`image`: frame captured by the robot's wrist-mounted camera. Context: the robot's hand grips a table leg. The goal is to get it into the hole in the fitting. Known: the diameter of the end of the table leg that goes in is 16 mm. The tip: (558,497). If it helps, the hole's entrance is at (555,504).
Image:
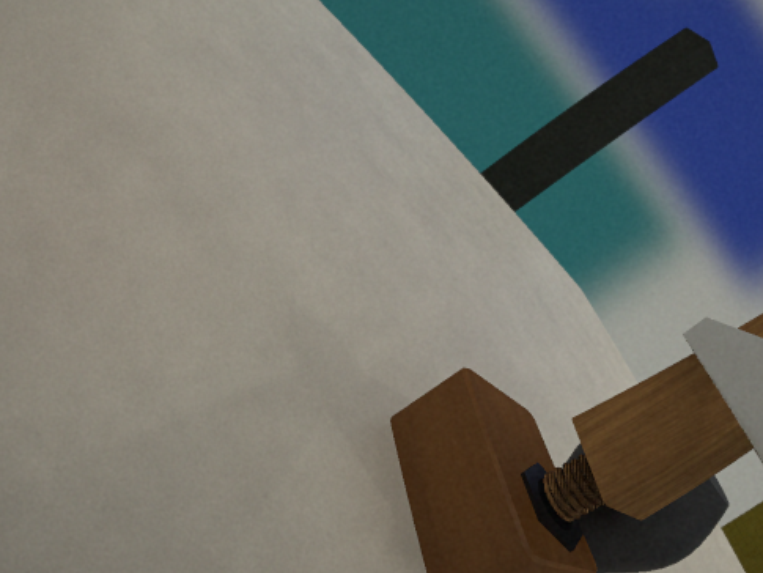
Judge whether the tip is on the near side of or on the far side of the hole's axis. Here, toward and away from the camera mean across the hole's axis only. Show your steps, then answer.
Tip at (558,497), hole at (555,504)
Gap along the axis ≈ 3.1 mm
Pushed straight in, it lands at (549,503)
Its miss has a component of 4.7 px to the near side
Scale that way ≈ 1.11 px/mm
Offset = 4.7 / 1.11 = 4.2 mm
=> near side
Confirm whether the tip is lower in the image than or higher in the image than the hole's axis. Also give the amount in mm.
1.3 mm higher
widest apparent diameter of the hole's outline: 60 px
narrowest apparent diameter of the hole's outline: 19 px
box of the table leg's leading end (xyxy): [543, 475, 572, 520]
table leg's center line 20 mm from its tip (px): (619,464)
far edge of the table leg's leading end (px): (565,493)
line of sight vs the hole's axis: 72 deg
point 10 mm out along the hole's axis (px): (584,487)
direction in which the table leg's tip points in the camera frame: [-0.79, 0.55, 0.27]
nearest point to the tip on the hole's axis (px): (564,499)
